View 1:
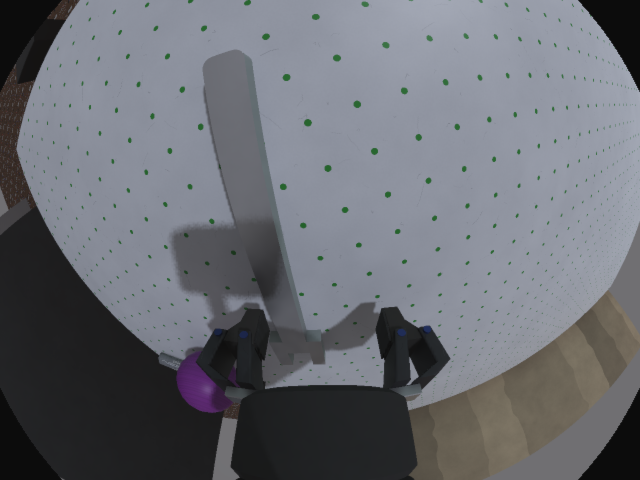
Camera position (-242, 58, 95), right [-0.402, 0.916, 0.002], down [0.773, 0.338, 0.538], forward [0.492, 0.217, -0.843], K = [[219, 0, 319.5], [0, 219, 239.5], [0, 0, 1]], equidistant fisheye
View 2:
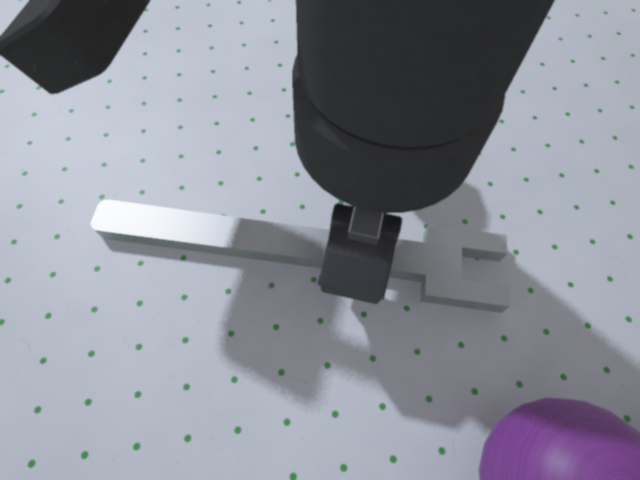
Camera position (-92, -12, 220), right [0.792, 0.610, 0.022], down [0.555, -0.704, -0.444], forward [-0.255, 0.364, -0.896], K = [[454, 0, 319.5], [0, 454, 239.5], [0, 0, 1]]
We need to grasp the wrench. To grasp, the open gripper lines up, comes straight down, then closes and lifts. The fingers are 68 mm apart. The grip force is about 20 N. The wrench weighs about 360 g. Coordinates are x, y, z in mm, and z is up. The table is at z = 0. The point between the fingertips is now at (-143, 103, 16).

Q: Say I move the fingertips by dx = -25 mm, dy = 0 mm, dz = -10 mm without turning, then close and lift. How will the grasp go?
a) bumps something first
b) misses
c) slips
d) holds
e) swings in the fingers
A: a
